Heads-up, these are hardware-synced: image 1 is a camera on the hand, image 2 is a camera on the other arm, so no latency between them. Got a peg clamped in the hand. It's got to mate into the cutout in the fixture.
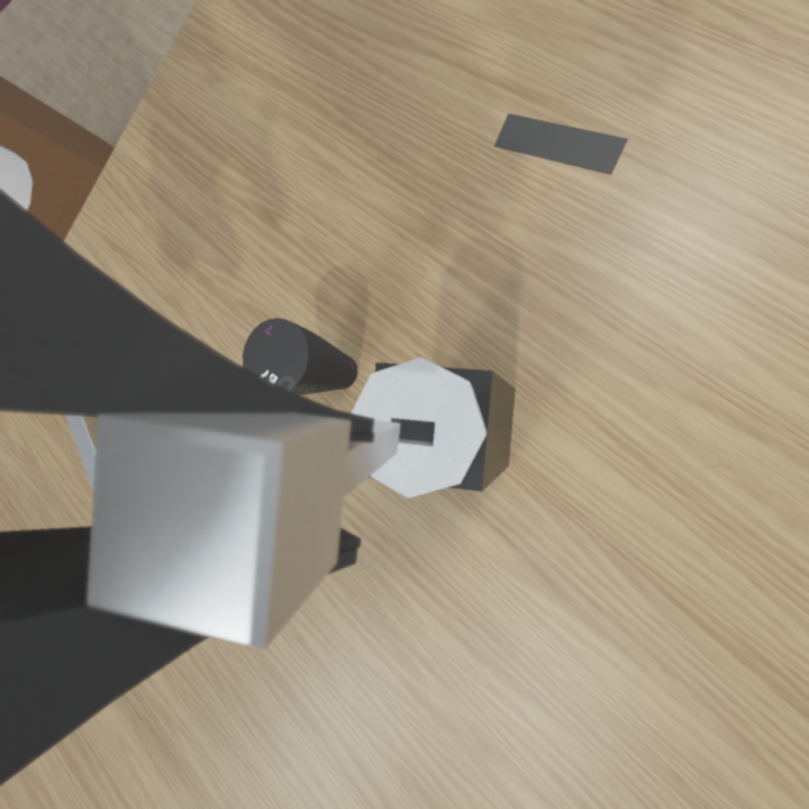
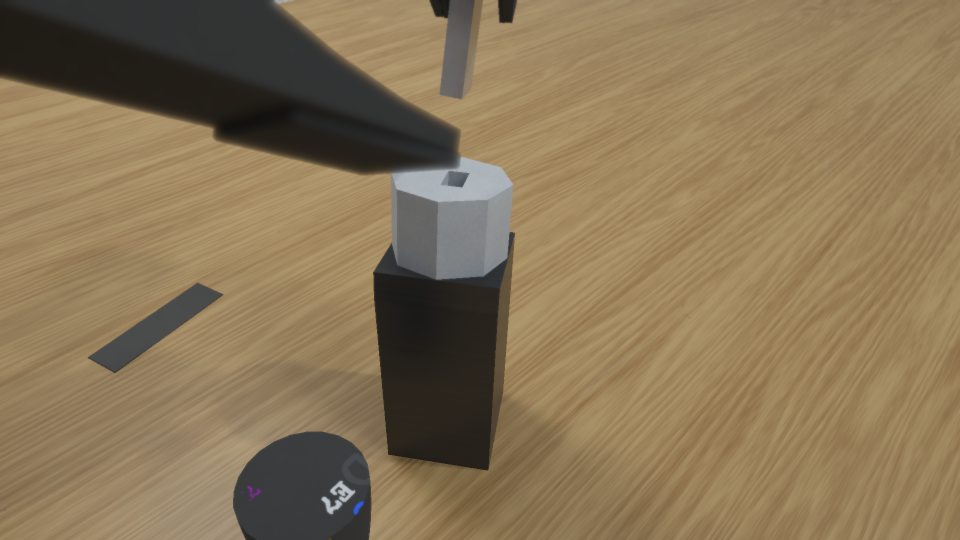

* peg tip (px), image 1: x=371, y=434
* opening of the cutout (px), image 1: x=411, y=432
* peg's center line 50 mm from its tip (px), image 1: x=247, y=495
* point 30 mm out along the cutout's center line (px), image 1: x=388, y=437
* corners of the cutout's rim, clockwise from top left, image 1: x=391, y=417, x=435, y=421, x=433, y=446, x=388, y=442
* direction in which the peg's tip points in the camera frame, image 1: [0.19, -0.05, 0.98]
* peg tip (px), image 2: x=455, y=92
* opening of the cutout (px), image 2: x=455, y=178
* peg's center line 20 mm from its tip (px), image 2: x=464, y=21
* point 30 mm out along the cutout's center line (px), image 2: x=458, y=85
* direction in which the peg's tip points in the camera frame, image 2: [-0.14, 0.85, 0.50]
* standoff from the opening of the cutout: 29.0 mm
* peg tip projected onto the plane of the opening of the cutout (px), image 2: x=452, y=183
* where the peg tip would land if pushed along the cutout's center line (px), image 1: x=397, y=430

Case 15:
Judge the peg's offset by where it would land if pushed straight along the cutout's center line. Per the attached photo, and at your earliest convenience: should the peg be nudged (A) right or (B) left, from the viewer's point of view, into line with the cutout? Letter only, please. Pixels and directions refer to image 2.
A

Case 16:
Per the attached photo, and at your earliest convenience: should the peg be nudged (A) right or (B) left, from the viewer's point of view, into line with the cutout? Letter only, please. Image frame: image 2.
A

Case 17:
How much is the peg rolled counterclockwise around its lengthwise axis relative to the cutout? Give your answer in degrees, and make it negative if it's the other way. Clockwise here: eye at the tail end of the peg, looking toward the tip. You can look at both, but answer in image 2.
-2

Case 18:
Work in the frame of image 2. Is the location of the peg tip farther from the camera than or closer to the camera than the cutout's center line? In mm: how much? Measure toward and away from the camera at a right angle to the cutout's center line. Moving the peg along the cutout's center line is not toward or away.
closer, 4.1 mm

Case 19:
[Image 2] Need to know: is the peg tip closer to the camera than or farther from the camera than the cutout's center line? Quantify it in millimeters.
closer, 4.1 mm

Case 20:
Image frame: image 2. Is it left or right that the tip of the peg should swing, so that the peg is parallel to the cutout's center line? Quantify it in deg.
right, 5°

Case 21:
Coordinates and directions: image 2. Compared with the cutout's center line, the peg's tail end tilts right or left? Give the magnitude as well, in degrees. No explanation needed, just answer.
right, 5°
